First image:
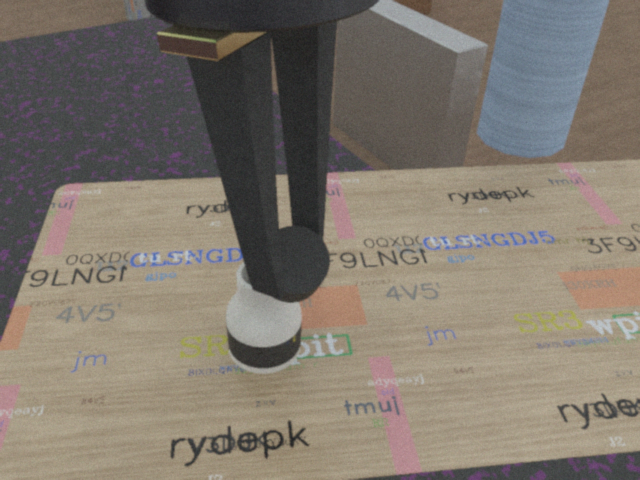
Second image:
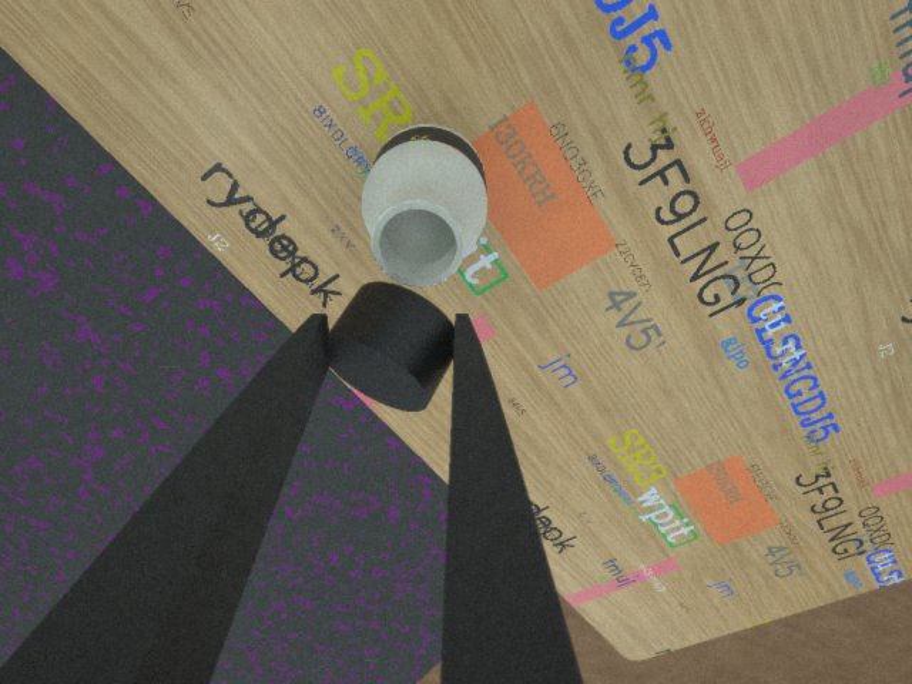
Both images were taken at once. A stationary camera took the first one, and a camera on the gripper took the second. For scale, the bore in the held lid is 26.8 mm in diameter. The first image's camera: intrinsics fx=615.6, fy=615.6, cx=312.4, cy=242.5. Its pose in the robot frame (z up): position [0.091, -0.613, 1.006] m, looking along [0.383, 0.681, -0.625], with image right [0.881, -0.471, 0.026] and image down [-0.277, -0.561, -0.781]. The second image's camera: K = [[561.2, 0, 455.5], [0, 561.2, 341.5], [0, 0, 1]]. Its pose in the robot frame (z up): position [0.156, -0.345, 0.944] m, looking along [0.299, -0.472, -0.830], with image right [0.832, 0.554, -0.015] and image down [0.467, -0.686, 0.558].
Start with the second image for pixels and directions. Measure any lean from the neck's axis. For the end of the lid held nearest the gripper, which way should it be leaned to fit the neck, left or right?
right
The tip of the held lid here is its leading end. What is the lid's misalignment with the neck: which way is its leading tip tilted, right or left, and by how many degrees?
Right, 20 degrees
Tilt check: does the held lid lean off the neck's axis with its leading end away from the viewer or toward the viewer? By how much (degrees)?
28° toward
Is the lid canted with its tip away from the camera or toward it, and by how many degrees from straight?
Tip toward the camera, 28°
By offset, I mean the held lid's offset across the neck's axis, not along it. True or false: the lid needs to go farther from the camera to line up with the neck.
False
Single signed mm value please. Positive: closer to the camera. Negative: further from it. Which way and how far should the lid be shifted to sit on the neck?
17
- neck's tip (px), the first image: [262, 272]
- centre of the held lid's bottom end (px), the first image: [290, 270]
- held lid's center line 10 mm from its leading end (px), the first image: [292, 264]
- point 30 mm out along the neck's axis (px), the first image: [260, 223]
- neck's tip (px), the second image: [417, 246]
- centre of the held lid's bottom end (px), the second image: [408, 321]
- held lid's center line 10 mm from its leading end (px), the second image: [390, 350]
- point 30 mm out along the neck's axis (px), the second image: [408, 302]
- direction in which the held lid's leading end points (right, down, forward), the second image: [0.43, -0.77, 0.47]
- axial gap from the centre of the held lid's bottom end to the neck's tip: 11 mm
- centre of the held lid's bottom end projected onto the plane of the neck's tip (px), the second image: [411, 301]
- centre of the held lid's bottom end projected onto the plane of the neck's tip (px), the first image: [289, 287]
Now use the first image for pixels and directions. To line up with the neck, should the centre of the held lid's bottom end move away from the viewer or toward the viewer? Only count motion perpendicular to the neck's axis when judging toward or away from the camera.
away
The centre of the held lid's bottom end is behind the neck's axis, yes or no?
no
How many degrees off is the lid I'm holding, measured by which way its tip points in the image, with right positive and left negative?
-6°
